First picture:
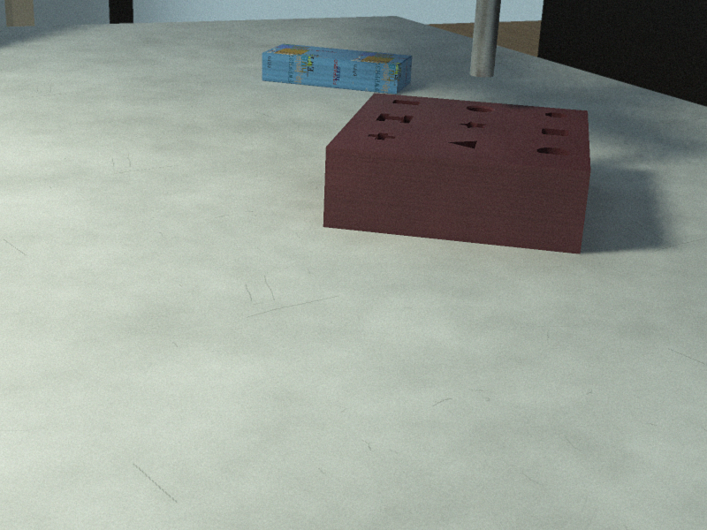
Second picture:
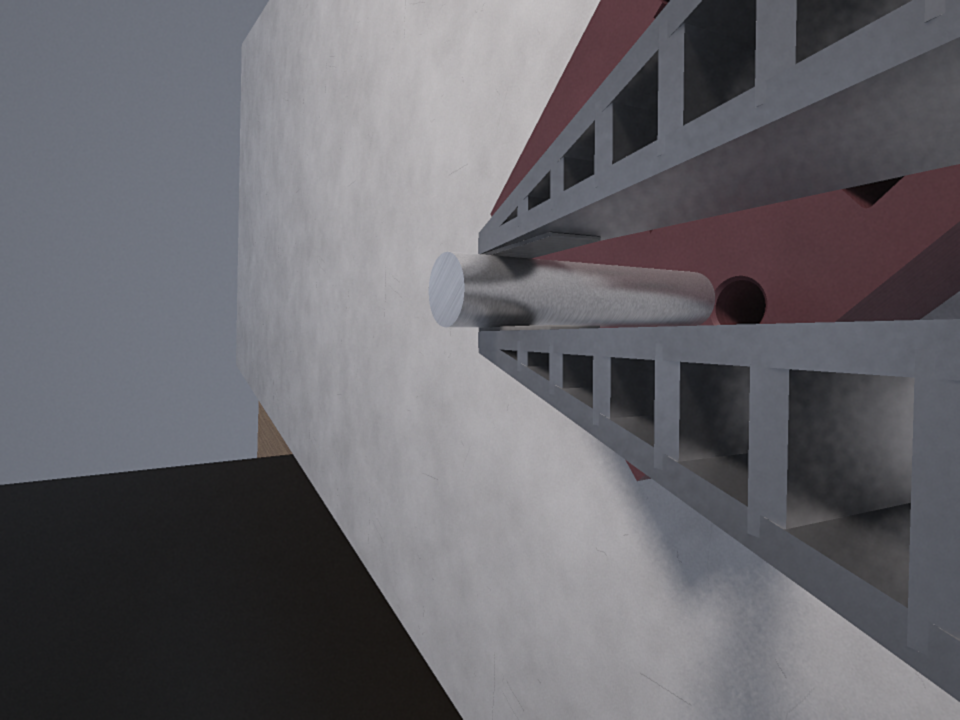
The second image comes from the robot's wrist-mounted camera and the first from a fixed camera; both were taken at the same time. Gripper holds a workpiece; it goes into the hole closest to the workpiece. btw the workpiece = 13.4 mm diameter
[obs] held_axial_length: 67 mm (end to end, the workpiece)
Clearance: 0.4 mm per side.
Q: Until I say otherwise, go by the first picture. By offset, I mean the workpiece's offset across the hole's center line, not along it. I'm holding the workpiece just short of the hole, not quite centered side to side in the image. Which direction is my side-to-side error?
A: Leftward.

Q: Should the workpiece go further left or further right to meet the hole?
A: right

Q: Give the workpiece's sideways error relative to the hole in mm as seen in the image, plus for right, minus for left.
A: -0.9 mm

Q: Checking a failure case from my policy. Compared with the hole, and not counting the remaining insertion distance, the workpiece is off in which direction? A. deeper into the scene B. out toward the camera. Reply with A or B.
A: B
